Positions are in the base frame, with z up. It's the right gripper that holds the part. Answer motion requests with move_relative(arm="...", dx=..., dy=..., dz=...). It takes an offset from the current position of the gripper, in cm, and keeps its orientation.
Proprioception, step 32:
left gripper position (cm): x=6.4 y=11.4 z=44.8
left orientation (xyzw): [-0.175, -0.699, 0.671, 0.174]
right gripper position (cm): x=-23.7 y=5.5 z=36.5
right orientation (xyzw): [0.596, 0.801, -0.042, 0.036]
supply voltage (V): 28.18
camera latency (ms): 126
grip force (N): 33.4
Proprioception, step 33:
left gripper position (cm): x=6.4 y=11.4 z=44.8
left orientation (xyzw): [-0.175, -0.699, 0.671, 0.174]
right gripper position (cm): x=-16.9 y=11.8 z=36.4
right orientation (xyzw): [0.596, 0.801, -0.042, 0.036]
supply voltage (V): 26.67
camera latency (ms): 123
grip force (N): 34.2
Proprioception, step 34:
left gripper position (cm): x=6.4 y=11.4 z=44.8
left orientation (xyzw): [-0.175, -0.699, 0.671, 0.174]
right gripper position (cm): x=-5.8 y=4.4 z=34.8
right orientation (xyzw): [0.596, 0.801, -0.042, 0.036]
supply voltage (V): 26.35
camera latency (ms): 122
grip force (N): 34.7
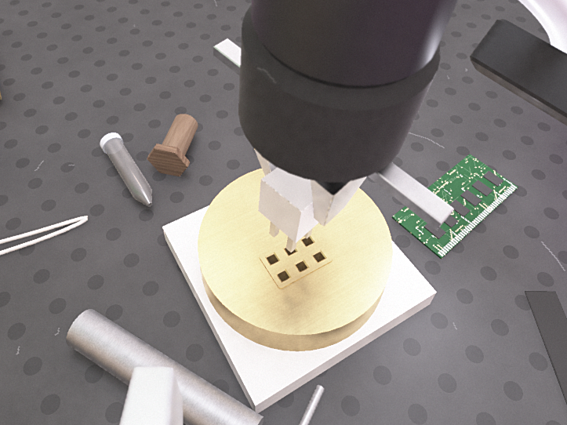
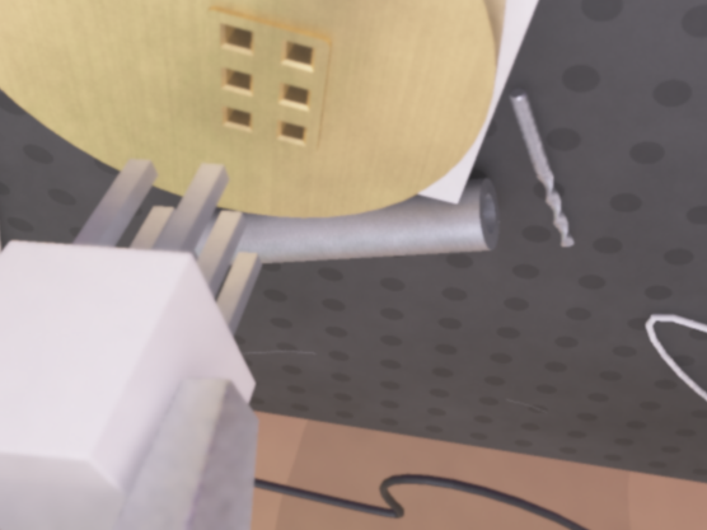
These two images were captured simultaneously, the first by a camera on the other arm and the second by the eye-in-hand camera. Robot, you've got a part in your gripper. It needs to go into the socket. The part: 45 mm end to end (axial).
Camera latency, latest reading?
122 ms

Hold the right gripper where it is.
move_relative(arm="right", dx=0.0, dy=0.0, dz=0.0)
